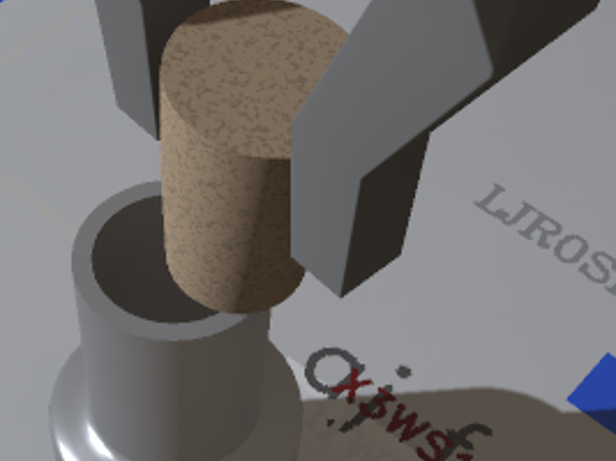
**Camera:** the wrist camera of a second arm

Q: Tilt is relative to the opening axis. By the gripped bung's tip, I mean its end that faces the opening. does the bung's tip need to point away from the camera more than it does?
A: no

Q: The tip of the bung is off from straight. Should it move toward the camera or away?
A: toward

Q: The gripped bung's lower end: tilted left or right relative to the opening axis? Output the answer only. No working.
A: left

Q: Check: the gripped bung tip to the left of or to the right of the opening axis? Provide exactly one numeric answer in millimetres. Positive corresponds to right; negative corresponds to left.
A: 9.8

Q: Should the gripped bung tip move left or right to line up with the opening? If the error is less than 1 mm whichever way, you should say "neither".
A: left

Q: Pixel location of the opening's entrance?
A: (174, 256)

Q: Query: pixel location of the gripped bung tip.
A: (236, 253)

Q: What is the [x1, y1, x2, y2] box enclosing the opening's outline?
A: [91, 194, 255, 323]

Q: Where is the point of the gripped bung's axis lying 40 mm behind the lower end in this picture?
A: (267, 75)

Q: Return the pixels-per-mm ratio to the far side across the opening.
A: 5.0

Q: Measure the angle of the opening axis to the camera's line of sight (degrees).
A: 38.3°

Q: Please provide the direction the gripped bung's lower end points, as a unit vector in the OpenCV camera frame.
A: [-0.10, 0.50, 0.86]

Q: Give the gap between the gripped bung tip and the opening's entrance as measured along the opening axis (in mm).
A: 1.2 mm

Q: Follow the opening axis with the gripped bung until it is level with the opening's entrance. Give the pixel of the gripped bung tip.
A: (236, 258)
